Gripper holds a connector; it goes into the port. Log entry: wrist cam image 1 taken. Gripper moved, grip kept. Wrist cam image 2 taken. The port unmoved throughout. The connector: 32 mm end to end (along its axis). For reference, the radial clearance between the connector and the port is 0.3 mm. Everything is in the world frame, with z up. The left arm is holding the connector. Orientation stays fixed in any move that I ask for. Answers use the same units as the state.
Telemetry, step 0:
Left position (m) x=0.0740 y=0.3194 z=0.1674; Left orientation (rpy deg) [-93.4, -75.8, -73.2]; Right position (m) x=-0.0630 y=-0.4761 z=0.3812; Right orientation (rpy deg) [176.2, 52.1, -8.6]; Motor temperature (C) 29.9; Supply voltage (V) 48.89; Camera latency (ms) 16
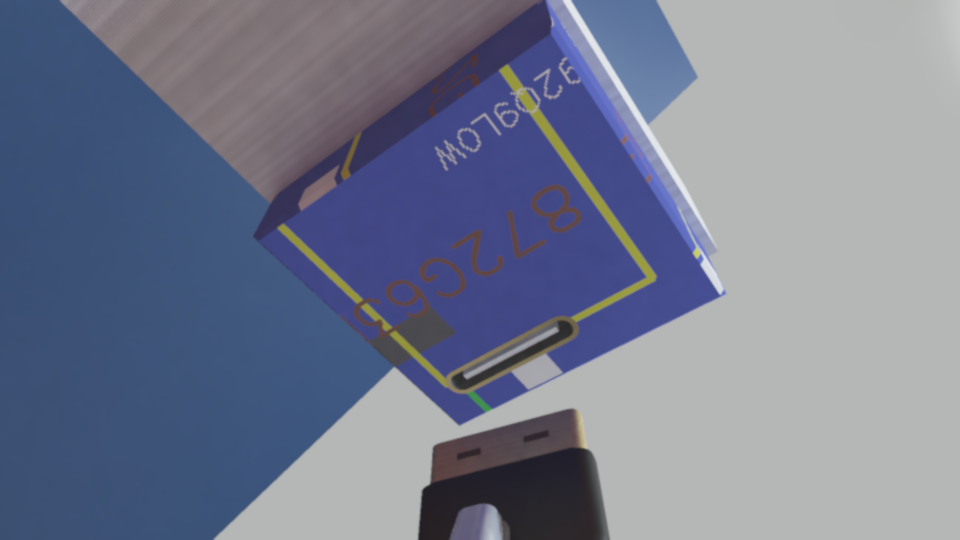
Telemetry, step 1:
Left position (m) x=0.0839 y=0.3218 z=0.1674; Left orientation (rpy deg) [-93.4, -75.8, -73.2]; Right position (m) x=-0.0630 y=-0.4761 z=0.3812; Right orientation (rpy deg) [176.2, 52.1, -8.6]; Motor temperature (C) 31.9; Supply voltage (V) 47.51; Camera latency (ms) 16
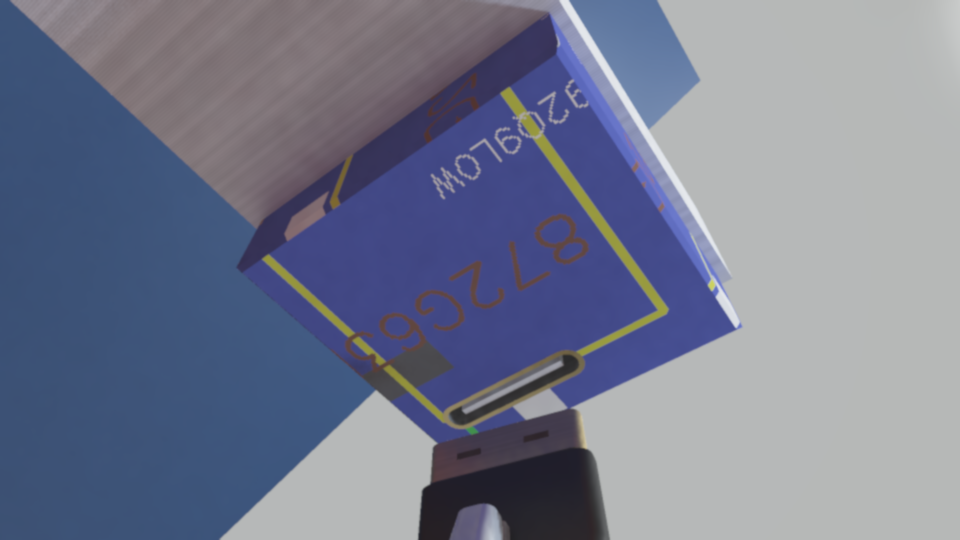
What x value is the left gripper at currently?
0.0839 m
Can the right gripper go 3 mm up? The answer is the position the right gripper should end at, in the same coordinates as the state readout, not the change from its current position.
x=-0.0630 y=-0.4761 z=0.3842
